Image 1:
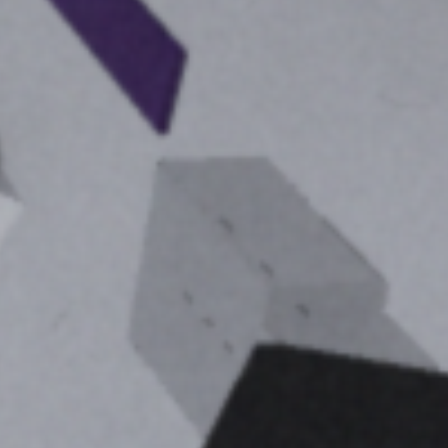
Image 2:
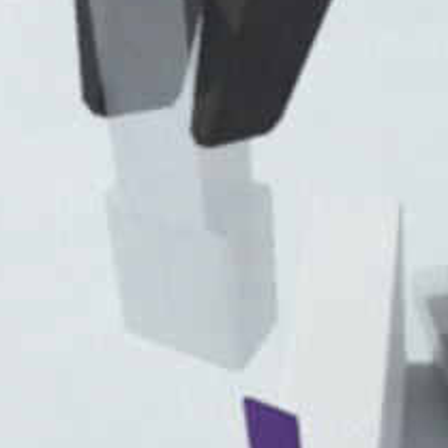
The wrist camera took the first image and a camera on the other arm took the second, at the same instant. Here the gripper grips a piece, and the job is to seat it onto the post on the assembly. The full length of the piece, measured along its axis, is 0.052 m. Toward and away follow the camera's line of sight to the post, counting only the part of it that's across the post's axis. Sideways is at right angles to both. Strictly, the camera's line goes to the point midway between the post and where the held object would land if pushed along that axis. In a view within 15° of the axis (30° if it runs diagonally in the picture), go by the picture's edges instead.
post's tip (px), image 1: (171, 92)
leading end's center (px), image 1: (196, 249)
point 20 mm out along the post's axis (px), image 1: (269, 207)
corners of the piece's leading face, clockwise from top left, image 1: (156, 157), (268, 154), (233, 334), (125, 341)
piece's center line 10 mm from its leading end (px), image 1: (245, 306)
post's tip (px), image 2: (270, 409)
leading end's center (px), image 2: (201, 326)
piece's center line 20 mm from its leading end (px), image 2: (188, 204)
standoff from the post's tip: 11 mm
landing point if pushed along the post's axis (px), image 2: (211, 385)
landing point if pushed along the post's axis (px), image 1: (147, 186)
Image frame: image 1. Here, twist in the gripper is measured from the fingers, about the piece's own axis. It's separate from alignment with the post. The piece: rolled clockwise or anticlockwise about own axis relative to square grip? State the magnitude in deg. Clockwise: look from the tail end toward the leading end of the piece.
0°
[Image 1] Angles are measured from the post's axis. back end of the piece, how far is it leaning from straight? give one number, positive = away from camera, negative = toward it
-2°
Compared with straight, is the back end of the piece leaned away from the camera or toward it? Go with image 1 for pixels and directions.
Toward the camera
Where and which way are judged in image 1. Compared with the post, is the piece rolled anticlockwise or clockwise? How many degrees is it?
3° anticlockwise
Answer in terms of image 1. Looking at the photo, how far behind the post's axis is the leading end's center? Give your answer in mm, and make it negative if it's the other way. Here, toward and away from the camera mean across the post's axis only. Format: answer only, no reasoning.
6
